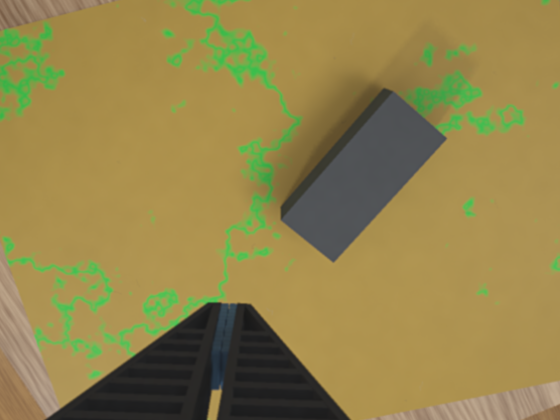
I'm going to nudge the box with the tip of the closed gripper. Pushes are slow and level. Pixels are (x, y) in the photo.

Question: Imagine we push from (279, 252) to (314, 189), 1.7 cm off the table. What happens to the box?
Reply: It slides, and turns clockwise by about 10° (seen from above).
